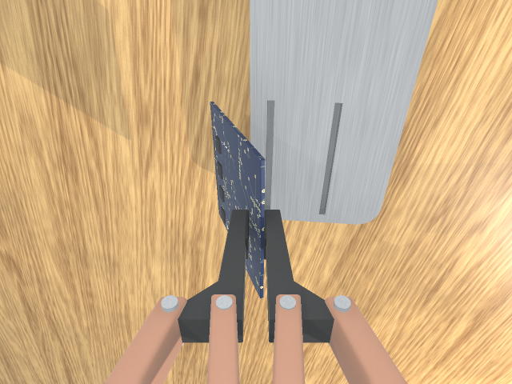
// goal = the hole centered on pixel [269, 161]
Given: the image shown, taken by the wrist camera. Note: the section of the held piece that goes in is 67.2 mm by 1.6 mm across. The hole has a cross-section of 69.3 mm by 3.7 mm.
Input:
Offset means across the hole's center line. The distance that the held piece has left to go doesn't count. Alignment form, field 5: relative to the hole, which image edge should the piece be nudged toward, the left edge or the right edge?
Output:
Right edge
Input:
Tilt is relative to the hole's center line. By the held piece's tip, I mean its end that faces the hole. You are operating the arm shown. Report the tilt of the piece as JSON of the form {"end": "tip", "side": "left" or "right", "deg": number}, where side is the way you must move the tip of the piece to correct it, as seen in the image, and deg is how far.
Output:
{"end": "tip", "side": "right", "deg": 25}
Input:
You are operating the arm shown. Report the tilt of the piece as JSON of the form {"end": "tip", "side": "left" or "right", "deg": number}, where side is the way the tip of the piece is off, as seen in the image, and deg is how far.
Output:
{"end": "tip", "side": "left", "deg": 25}
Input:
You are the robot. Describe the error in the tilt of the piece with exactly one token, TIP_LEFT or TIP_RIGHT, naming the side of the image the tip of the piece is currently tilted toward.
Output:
TIP_LEFT
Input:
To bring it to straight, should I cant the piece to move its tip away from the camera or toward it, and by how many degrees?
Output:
Tip toward the camera, 8°
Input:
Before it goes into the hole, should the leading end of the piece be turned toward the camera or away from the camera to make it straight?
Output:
toward
